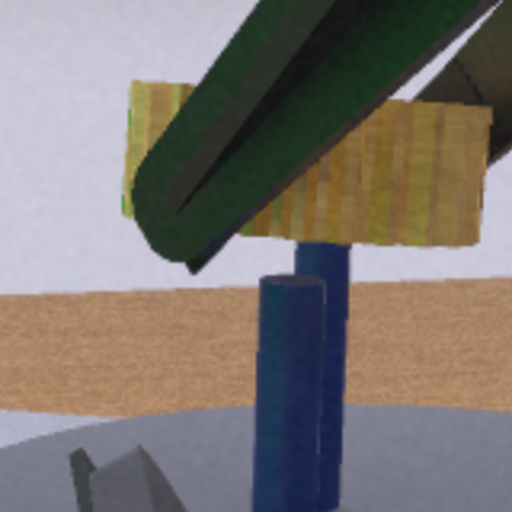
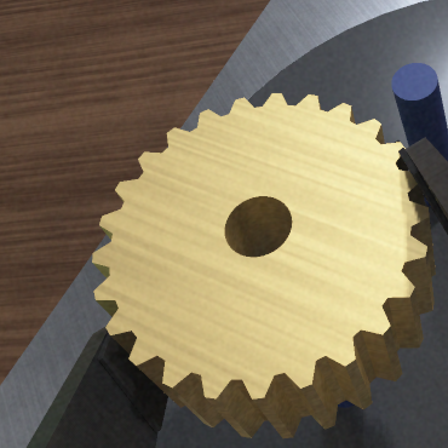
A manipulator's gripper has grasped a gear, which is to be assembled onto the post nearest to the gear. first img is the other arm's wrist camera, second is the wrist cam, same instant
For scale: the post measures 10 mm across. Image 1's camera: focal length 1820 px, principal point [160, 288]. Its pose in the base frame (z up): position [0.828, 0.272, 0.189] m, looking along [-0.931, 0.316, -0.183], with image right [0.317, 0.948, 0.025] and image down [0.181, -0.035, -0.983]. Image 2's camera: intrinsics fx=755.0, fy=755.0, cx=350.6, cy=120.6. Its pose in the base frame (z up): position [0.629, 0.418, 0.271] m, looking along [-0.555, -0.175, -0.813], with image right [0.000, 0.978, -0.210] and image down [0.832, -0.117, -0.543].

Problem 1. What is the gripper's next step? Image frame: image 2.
Swing the gear's back end 4° left and 3° down in the image, pivoting on its leading end. Move the gear 2 mm left and 3 mm down in the image. Then push it straight on.
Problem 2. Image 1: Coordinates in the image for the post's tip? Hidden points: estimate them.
[292, 280]
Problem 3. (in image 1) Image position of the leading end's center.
[298, 228]
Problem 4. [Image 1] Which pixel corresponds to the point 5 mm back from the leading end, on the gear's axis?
[301, 195]
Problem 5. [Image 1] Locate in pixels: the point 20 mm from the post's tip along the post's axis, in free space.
[298, 146]
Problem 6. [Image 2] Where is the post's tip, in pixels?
[284, 313]
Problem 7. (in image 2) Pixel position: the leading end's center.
[284, 280]
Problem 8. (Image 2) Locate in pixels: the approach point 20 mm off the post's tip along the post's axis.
[249, 272]
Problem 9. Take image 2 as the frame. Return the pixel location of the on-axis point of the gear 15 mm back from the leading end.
[265, 241]
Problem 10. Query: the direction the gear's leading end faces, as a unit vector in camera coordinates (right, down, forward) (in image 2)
[0.14, 0.60, 0.79]
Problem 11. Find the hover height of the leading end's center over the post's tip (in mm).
7 mm
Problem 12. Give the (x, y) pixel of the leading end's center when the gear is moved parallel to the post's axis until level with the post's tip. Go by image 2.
[295, 295]
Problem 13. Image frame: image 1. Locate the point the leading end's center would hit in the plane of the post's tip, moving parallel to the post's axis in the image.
[296, 275]
